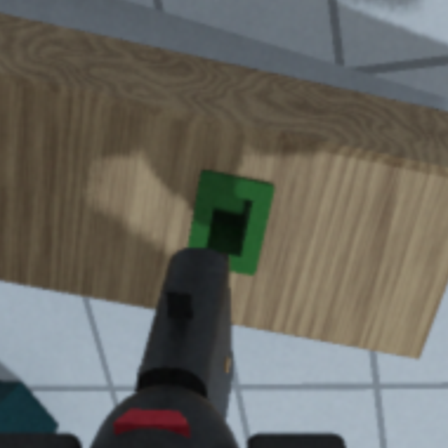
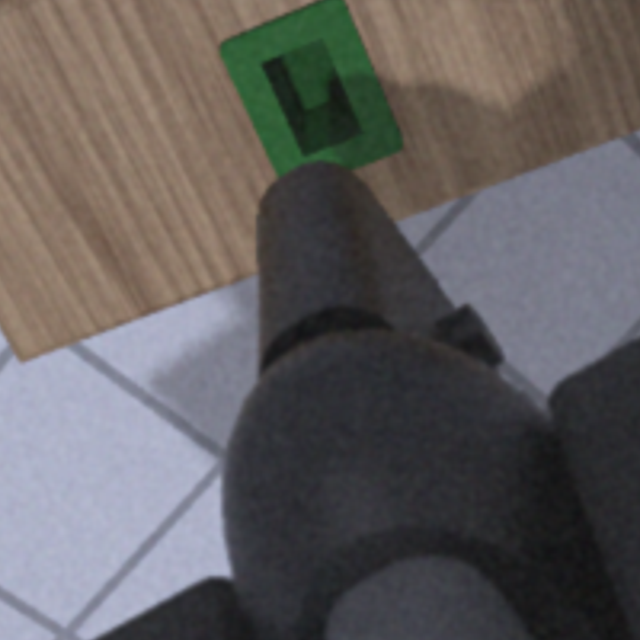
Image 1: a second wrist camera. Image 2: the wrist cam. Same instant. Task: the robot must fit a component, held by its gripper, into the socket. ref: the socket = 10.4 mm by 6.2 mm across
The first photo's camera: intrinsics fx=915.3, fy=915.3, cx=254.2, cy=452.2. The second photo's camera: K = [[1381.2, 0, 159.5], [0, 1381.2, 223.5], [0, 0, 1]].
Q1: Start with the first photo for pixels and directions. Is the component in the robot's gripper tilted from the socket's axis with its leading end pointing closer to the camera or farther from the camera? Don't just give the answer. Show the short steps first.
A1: Leading end at (211, 275)
30 mm back along its center line: (184, 411)
If it were straight, that would be at (198, 395)
The difference has a component of 18.3 px farther from the camera
At about 6.82 px/mm, that's 18.3 / 6.82 = 2.7 mm
Its rear end leans asin(2.7 / 30) = 5° that way, so its leading end points closer to the camera
Answer: Closer

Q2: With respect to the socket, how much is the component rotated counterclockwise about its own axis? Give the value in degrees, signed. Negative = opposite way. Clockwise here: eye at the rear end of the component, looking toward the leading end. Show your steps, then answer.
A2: Across its leading end, its midline runs from (196, 275) to (227, 276)
Matched to the socket, that would run from (196, 272) to (226, 279)
So it's rolled about 12° counterclockwise
Answer: 12

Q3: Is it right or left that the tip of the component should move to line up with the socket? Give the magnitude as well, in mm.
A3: 1.9 mm right

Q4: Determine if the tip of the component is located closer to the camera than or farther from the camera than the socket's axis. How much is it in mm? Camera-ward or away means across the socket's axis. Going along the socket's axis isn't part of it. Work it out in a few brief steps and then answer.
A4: The first photo: leading end at (211, 275), socket at (228, 225)
The second photo: leading end at (367, 241), socket at (312, 99)
Let g be the gap along the axis, d the offset away from the first photo's camera, and s the offset to the right in the first photo
s ≈ -1.9 mm
In the first photo it looks 7.2 mm out along the axis: 0.42 g + 0.91 d + 0.01 s = 7.2
In the second photo it looks 11.5 mm out along the axis: 0.36 g - 0.86 d + 0.35 s = 11.5
Solving: g = 25.1 mm, d = -3.6 mm
Answer: 3.6 mm closer
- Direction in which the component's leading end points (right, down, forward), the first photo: [0.08, -0.68, 0.73]
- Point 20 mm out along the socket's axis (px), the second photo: (321, 187)
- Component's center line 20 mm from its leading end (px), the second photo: (391, 352)
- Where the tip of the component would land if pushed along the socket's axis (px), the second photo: (348, 121)
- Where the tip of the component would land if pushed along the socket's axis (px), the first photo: (219, 204)
